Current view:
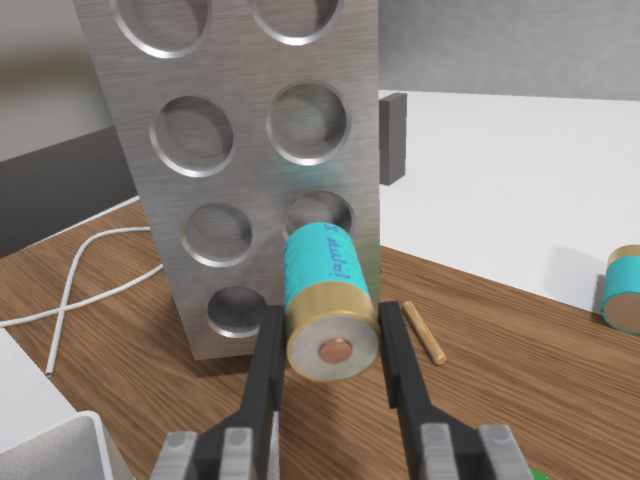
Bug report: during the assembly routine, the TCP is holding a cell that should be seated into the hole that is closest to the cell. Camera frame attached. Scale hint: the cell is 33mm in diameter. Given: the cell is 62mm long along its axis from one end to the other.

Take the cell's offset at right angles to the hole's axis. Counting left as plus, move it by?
-1.9 mm
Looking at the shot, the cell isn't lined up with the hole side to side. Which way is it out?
Left
